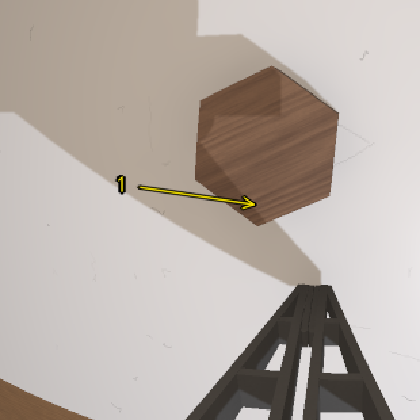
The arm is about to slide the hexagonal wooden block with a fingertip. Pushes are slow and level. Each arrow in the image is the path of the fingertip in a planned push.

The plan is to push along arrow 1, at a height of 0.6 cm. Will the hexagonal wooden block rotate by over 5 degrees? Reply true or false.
true

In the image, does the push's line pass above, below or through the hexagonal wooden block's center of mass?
Below it

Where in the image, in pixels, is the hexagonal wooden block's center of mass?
[268, 145]

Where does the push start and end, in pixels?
From [139, 187] to [253, 204]
